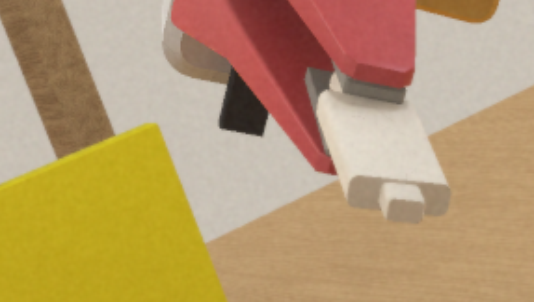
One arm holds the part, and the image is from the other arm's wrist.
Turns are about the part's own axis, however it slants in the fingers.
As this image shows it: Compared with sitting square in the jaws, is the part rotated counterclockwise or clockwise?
Counterclockwise

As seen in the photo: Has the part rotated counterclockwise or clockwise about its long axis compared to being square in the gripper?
Counterclockwise

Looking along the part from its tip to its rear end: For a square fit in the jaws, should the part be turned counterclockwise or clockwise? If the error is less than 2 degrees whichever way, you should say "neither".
Clockwise

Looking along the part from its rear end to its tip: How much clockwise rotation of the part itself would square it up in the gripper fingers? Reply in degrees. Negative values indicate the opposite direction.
-4.9
